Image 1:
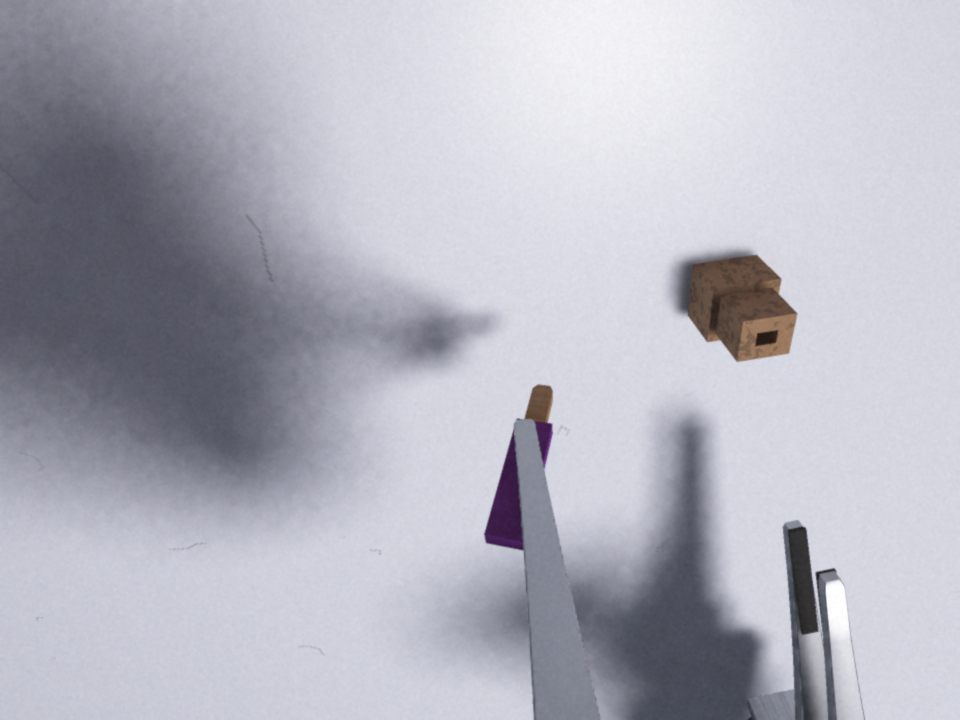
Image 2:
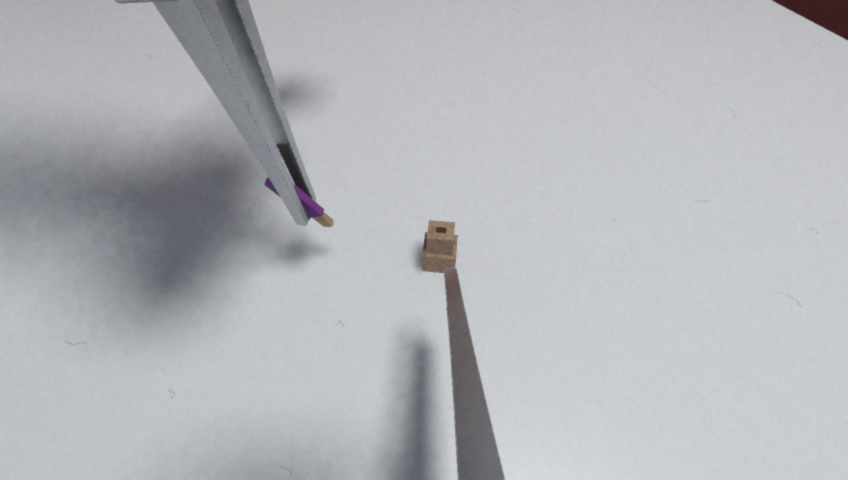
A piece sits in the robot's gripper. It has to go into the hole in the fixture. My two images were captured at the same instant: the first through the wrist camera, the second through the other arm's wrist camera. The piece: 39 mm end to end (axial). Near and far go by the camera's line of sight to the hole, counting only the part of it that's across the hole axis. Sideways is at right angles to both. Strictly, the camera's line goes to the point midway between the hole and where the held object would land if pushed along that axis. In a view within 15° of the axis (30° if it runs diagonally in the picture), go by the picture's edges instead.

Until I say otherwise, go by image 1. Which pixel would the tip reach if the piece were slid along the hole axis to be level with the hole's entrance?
(543, 385)
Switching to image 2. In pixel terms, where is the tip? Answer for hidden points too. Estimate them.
(330, 225)
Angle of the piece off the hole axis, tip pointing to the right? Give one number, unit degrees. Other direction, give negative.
25.6
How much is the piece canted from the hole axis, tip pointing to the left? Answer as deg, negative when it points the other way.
-25.6
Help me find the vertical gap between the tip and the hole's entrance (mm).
0.8
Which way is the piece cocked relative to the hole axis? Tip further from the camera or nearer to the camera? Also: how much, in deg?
5.9° further
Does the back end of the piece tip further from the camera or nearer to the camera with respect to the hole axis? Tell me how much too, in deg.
5.9° nearer
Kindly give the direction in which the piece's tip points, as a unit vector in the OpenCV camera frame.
[0.41, 0.44, 0.80]
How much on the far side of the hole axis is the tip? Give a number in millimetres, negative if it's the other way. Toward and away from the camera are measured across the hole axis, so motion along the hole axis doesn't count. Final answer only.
9.6
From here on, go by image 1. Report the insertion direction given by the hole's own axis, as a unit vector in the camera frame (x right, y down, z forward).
[-0.13, -0.57, 0.81]
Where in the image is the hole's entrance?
(766, 338)
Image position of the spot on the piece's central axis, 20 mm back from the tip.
(525, 461)
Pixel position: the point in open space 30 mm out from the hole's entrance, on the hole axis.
(841, 424)
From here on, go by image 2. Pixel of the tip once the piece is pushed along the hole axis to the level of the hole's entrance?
(331, 226)
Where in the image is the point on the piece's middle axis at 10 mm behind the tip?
(317, 214)
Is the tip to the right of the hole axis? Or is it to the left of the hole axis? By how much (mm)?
50.9 mm left
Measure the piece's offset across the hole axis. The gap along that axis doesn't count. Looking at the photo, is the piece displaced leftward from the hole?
Yes
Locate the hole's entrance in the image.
(441, 230)
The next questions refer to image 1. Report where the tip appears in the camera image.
(544, 387)
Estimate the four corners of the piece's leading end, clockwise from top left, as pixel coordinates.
(538, 384), (550, 385), (550, 391), (538, 389)
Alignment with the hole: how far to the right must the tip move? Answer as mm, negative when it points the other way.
47.8
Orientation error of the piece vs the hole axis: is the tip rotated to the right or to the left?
right
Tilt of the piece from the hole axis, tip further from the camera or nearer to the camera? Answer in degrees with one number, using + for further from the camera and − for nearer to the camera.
0.0
